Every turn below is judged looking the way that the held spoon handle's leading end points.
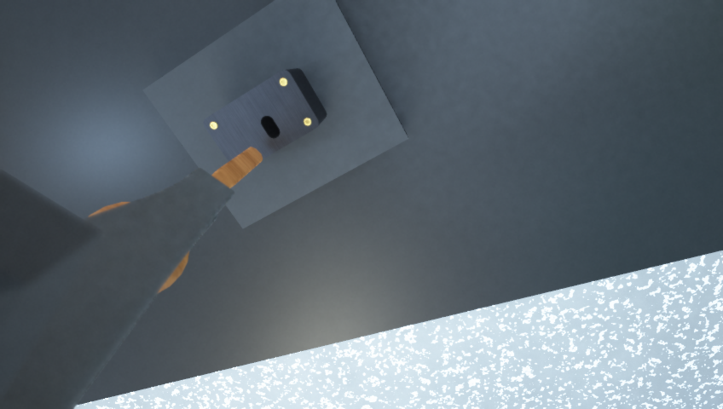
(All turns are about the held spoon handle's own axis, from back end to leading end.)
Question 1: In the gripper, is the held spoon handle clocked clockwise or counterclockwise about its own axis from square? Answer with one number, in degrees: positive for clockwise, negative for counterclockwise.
+11
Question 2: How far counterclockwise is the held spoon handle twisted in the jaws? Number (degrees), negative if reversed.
-11
